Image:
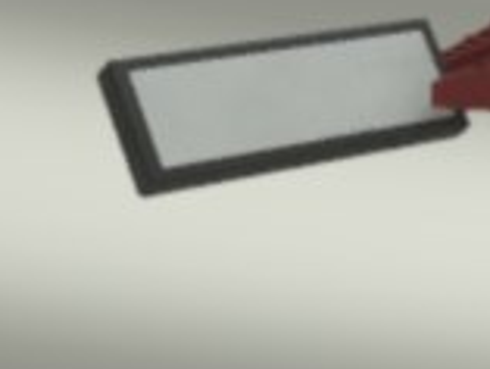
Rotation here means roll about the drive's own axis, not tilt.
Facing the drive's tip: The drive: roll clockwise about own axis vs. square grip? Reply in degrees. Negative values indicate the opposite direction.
-30
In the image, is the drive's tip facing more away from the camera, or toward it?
Toward
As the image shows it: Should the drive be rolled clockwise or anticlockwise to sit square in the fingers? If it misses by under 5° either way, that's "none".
Clockwise
